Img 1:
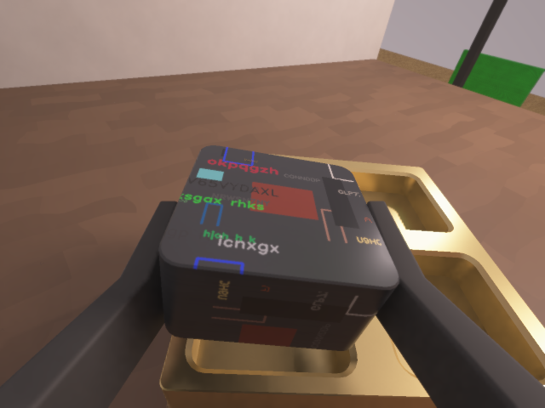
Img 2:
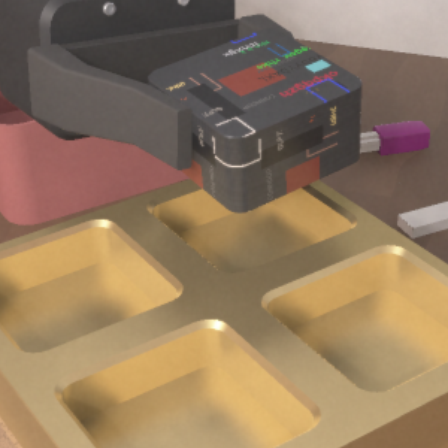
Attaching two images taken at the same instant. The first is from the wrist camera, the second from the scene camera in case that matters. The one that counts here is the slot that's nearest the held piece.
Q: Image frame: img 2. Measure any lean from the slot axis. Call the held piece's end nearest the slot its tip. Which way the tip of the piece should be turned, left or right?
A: It should be turned to the left.
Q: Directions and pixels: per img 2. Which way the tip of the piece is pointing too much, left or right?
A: It points too much to the right.
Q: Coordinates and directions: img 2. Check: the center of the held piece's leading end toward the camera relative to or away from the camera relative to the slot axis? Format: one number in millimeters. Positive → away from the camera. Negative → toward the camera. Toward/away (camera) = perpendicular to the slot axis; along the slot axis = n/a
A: 5.5
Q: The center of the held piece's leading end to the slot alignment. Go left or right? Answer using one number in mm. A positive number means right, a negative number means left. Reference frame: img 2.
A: -2.6
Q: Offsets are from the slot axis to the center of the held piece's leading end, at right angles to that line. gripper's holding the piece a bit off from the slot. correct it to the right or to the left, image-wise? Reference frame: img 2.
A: to the left
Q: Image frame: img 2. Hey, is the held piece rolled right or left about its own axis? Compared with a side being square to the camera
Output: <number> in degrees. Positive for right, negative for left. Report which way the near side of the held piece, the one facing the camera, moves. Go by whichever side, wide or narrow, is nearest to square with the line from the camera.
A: 33
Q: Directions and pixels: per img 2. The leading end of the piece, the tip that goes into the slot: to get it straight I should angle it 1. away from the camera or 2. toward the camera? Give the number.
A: 2
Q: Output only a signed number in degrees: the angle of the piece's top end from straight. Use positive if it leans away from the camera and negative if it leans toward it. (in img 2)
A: -5
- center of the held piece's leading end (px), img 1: [264, 266]
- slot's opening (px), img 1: [272, 294]
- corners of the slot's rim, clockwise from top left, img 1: [214, 238], [329, 246], [355, 372], [187, 365]
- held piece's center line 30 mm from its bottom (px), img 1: [281, 201]
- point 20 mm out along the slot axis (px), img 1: [278, 264]
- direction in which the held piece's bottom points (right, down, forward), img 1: [-0.19, 0.78, 0.59]
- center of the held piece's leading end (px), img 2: [257, 153]
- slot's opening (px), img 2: [250, 213]
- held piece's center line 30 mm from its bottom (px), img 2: [253, 79]
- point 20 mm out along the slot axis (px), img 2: [250, 166]
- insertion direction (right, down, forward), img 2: [0.02, 0.78, 0.62]
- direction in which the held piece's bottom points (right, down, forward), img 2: [0.07, 0.72, 0.69]
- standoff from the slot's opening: 22.3 mm
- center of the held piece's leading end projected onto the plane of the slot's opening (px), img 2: [257, 205]
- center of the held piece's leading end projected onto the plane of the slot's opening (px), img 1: [260, 299]
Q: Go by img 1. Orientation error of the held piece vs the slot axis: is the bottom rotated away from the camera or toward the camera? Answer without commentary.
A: toward
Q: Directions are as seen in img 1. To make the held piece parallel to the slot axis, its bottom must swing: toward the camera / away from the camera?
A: away
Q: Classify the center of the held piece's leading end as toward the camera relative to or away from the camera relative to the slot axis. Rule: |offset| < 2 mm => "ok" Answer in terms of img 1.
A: toward
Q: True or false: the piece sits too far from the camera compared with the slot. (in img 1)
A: False
